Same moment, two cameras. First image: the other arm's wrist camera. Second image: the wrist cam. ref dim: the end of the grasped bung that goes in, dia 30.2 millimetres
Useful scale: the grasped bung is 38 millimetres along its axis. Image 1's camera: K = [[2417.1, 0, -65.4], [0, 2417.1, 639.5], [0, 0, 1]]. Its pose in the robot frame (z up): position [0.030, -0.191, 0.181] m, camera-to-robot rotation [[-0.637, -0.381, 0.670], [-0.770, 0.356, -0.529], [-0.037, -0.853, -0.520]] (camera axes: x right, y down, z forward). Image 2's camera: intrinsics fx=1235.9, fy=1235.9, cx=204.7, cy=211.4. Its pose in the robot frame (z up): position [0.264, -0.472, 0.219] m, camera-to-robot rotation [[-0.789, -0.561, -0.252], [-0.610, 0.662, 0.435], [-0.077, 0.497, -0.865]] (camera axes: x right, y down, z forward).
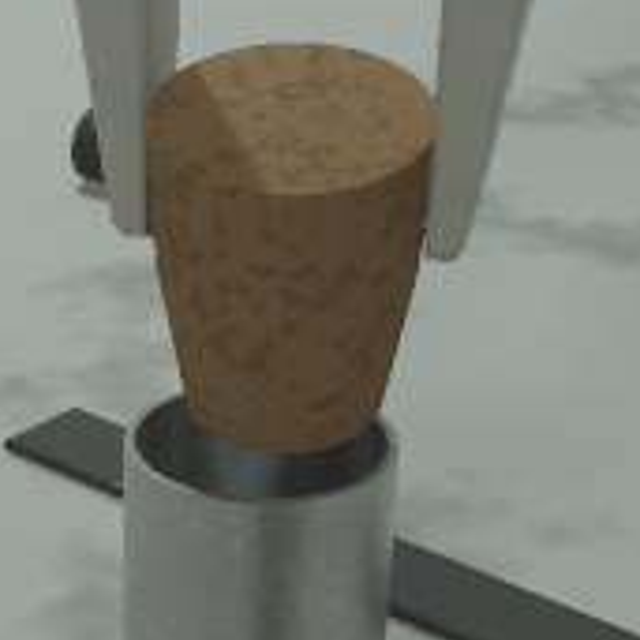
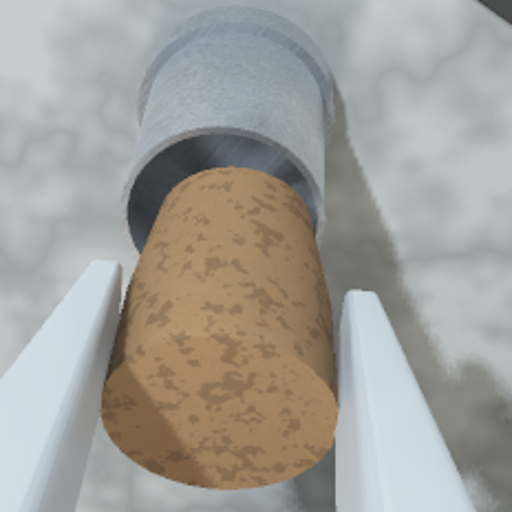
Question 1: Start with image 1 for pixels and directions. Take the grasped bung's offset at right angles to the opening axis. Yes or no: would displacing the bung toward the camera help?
Yes
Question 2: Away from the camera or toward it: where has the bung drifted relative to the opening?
Away from it
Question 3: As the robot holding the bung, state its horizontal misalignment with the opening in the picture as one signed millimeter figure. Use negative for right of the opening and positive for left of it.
-2.6 mm
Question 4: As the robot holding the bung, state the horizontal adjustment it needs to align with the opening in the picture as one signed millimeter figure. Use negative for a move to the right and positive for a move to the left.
+2.6 mm
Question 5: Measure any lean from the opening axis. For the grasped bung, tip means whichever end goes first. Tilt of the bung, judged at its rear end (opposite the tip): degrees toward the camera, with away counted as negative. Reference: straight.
12°
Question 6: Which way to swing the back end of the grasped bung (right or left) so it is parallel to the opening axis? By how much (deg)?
right, 1 deg
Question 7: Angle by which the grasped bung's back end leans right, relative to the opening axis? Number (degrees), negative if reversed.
-1
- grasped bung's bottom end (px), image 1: [284, 392]
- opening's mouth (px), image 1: [260, 439]
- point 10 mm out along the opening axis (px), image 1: [263, 364]
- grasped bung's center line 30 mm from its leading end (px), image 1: [289, 178]
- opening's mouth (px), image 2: [221, 219]
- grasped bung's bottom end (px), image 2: [234, 225]
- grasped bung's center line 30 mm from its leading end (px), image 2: [222, 371]
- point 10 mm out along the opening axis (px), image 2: [217, 251]
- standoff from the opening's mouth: 5.5 mm
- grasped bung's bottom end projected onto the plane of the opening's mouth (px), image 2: [236, 208]
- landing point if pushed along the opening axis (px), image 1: [282, 432]
